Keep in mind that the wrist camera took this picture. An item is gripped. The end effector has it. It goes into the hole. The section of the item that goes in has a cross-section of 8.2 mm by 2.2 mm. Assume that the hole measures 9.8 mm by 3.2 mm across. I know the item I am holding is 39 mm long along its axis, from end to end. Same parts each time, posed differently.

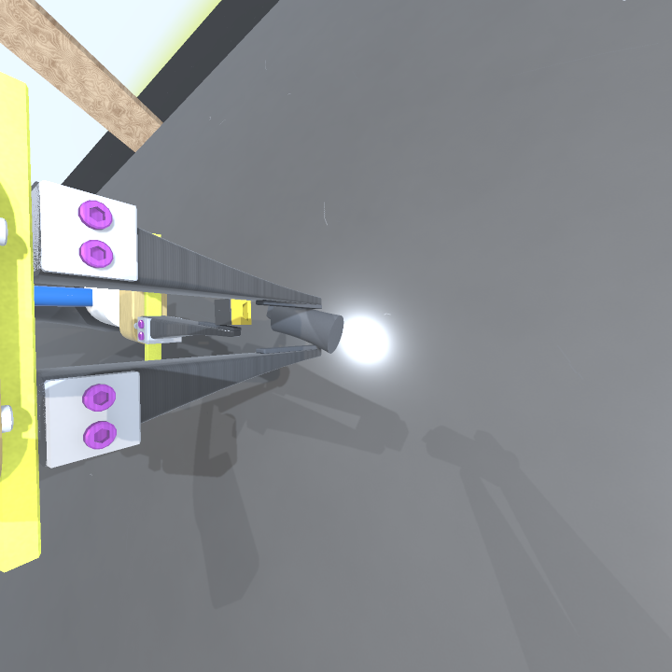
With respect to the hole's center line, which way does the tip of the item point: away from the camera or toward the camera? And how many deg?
Toward, 7°
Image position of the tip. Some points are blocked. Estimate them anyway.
(268, 310)

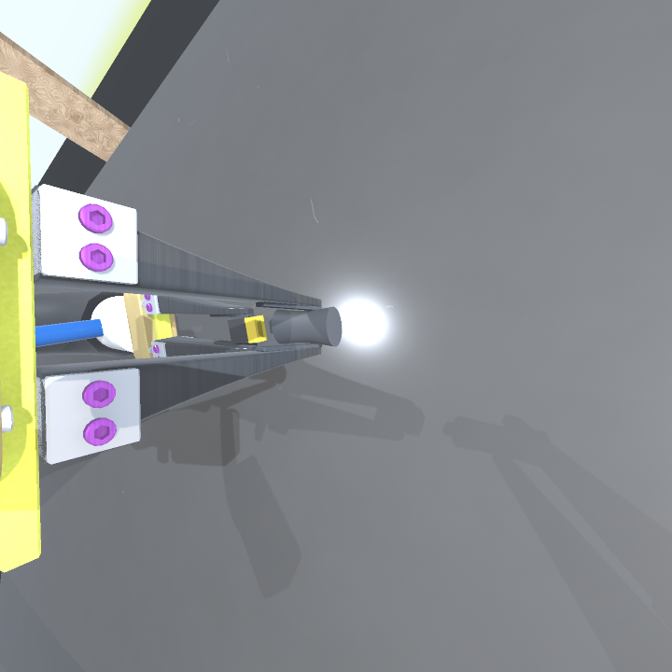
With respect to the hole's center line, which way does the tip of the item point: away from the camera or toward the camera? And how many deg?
Toward, 1°
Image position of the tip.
(271, 326)

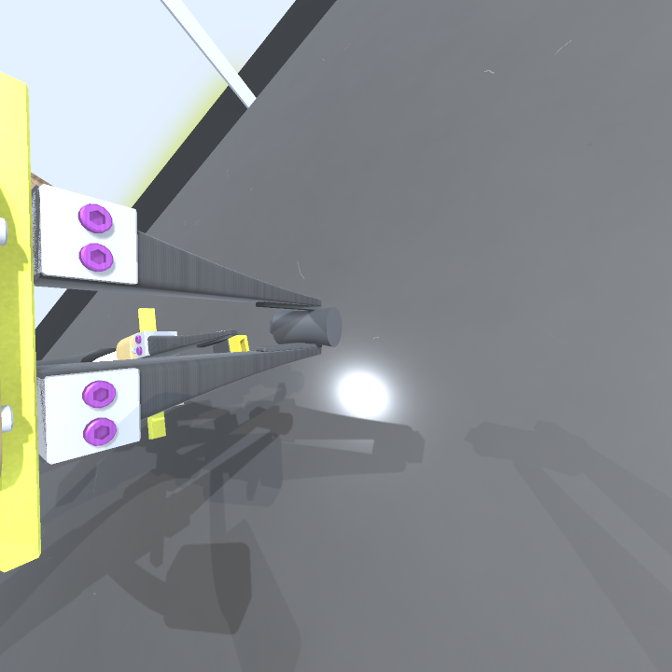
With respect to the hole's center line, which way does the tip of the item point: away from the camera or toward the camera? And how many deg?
Away, 5°
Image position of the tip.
(271, 326)

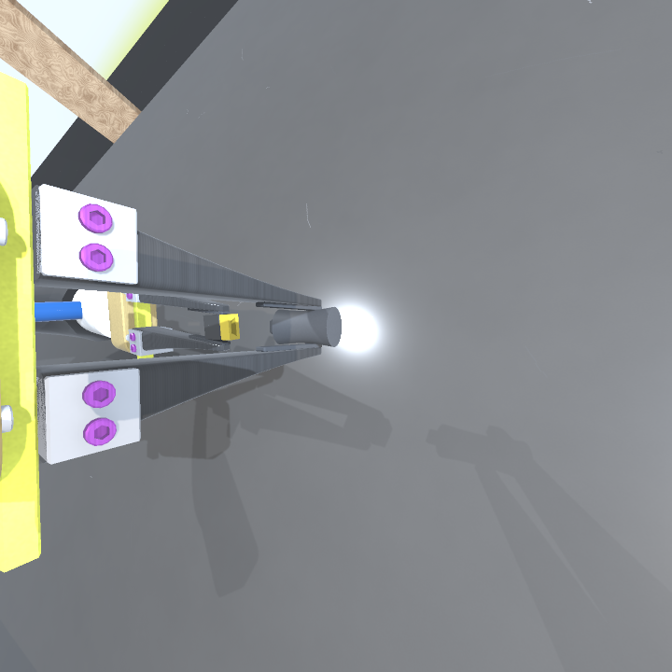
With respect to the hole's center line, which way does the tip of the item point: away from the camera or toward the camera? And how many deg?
0°
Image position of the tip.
(271, 326)

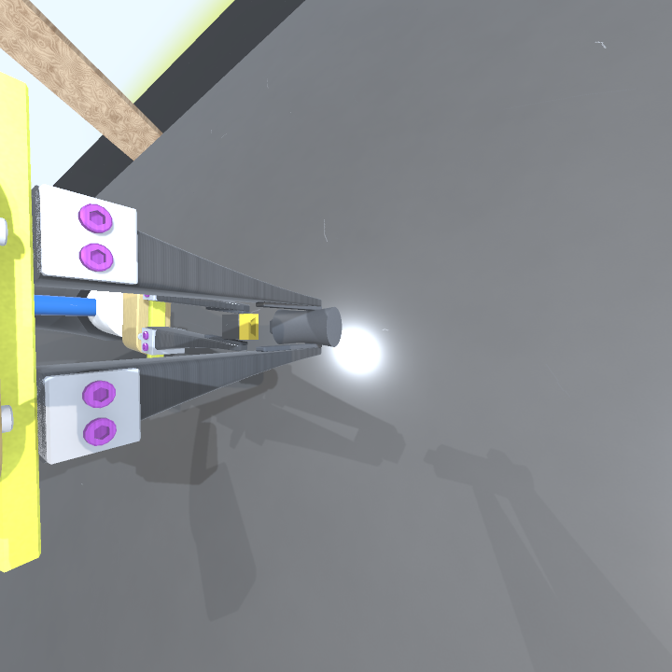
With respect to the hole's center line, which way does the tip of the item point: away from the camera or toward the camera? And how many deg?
0°
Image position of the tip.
(271, 326)

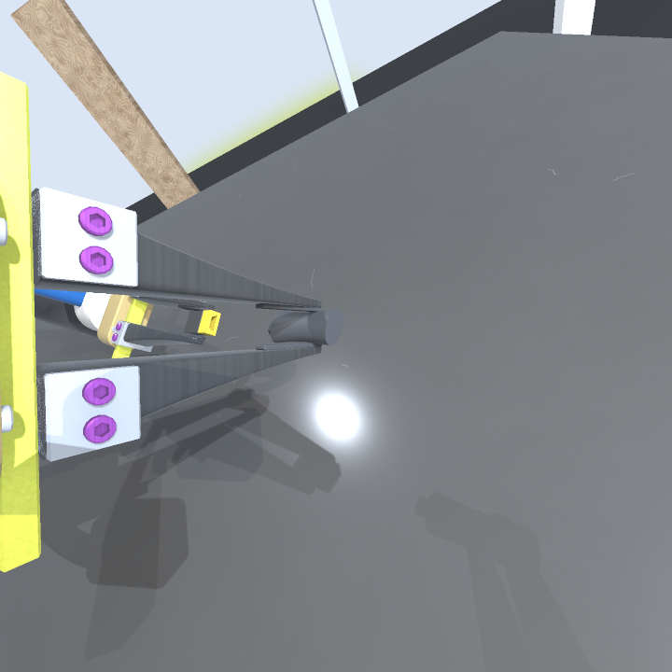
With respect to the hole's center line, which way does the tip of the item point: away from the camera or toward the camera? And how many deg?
0°
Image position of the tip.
(271, 326)

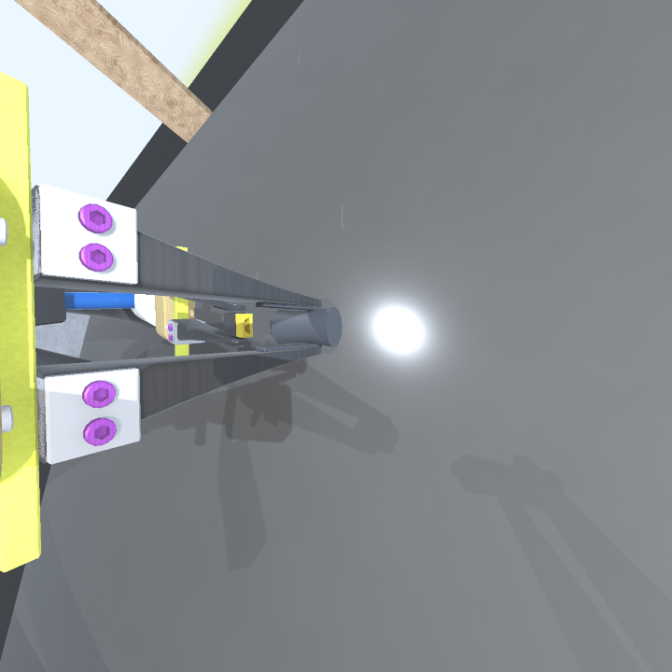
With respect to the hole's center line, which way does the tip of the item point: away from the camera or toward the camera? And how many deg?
Toward, 9°
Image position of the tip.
(271, 326)
